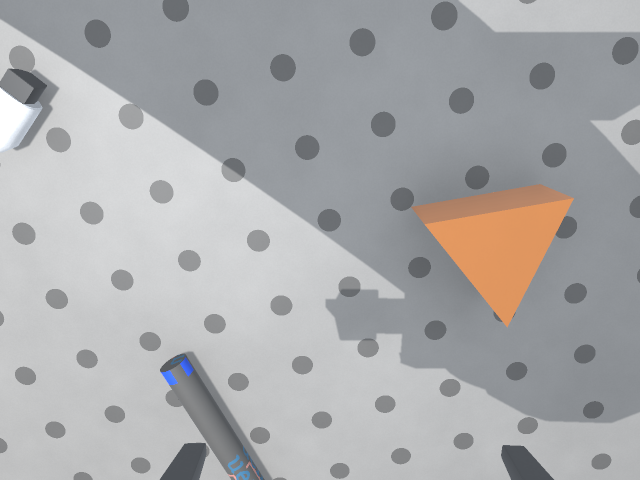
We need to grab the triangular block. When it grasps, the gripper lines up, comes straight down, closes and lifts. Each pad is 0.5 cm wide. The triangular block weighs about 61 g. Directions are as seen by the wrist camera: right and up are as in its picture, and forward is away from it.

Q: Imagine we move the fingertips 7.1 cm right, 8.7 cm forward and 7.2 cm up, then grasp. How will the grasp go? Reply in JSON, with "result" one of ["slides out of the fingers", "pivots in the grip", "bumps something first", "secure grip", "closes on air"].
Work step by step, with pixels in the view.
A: Open fingertips: (401, 214) and (582, 215)
Their height above the table: 2.5 cm
Way in: clear.
The fingers overlap it by 1.0 cm from their tips.
Width at the pads: 6.2 cm
Once gripped, the pads press on it about 10° from head-on.
Weight: about 61 g
Center of mass: (489, 240), 1.8 cm horizontally from the middle of where it's gripped
The pads can hold that.
Answer: {"result": "secure grip"}

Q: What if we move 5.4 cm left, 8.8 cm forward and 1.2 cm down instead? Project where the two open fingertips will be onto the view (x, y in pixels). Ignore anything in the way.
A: (135, 391) and (315, 392)
